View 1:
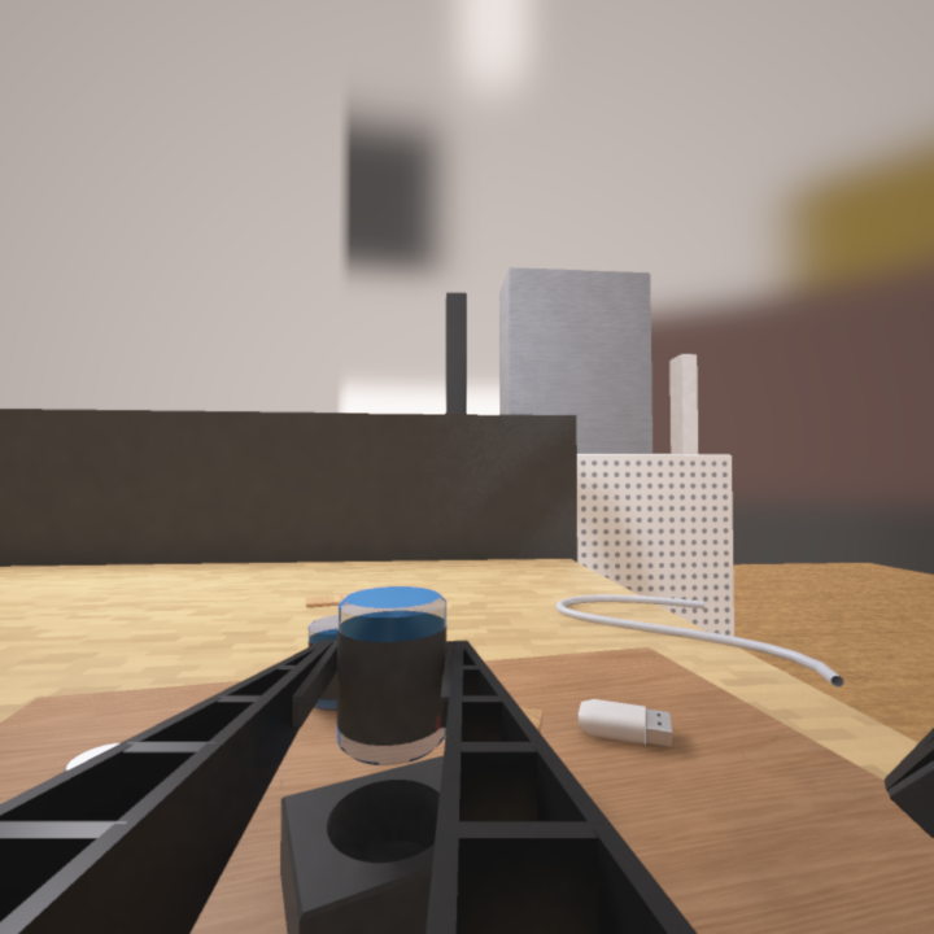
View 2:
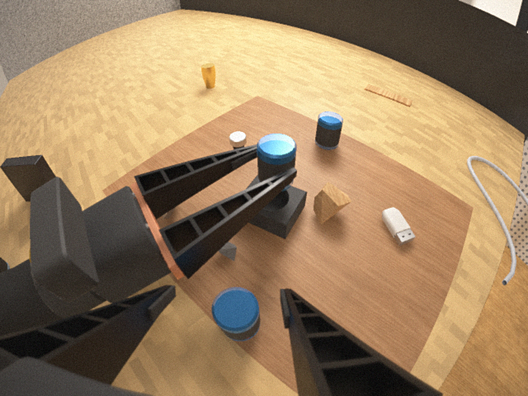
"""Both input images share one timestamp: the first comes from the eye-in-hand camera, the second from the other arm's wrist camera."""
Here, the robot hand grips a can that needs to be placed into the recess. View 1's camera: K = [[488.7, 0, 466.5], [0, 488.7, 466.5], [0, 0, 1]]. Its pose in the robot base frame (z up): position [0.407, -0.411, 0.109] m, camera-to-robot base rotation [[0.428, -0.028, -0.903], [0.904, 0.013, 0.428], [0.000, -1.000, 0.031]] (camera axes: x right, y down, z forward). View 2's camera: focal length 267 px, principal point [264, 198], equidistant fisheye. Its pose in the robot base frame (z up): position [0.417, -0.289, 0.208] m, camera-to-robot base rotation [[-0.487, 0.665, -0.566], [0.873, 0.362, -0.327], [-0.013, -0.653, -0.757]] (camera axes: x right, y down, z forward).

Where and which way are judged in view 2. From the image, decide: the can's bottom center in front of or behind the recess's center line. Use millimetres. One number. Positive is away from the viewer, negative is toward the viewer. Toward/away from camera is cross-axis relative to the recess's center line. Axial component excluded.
3.0
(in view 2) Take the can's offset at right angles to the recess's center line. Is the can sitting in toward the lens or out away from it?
out
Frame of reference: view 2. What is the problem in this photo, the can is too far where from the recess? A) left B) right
B
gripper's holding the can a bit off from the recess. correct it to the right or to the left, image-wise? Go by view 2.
to the left
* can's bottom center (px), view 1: [392, 738]
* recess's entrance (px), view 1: [389, 816]
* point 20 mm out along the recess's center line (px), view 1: [389, 746]
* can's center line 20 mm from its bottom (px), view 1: [392, 672]
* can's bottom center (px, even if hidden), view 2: [275, 180]
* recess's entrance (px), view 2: [271, 196]
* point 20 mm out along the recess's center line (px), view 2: [271, 182]
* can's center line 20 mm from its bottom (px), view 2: [276, 164]
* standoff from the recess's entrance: 19.8 mm
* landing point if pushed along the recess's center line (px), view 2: [275, 194]
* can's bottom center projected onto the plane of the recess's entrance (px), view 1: [392, 804]
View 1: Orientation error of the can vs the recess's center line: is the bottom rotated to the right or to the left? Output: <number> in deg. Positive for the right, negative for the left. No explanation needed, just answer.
0.0
